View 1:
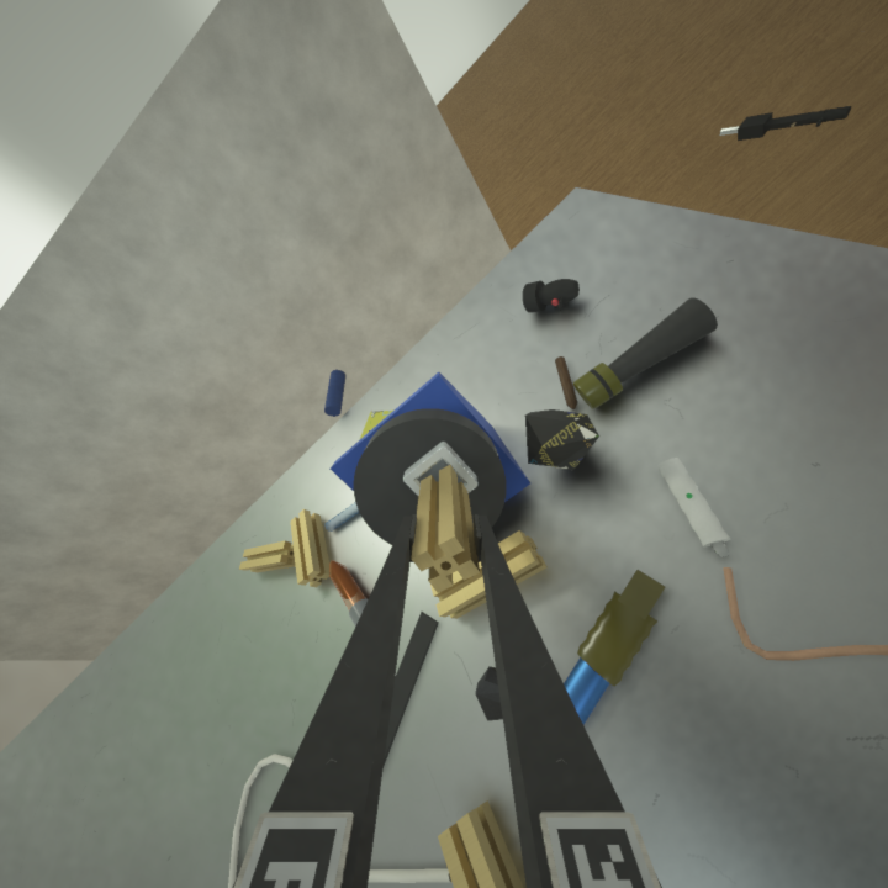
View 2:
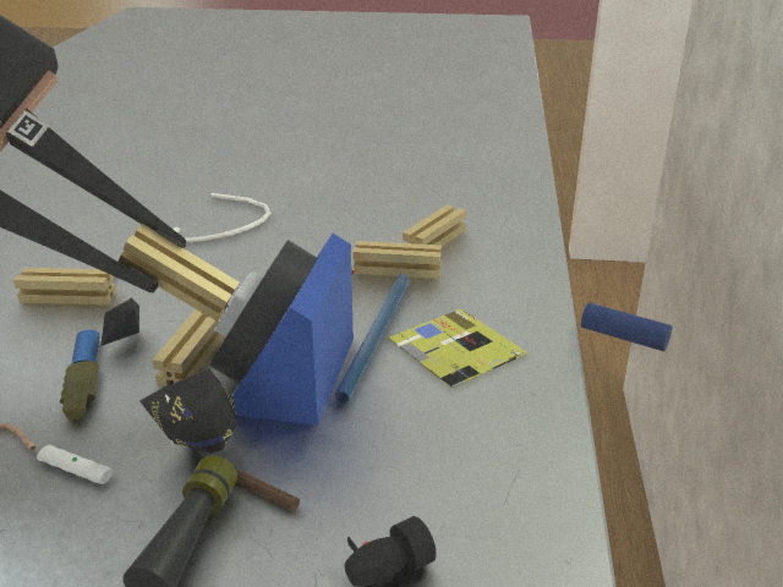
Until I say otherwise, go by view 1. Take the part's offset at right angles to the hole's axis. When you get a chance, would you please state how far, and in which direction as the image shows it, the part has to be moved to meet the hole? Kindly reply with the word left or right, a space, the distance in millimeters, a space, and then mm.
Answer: left 2.1 mm
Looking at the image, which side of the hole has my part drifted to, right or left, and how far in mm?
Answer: Right, 2.1 mm
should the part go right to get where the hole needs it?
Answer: no
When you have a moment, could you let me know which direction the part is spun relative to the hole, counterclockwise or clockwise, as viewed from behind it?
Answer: Clockwise
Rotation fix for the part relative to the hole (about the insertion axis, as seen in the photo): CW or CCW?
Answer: CCW
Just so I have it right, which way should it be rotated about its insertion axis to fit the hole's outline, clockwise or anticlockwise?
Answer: Anticlockwise
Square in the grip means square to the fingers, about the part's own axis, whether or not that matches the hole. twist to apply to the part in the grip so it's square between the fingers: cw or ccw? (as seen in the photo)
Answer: cw
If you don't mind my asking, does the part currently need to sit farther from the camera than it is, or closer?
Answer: closer
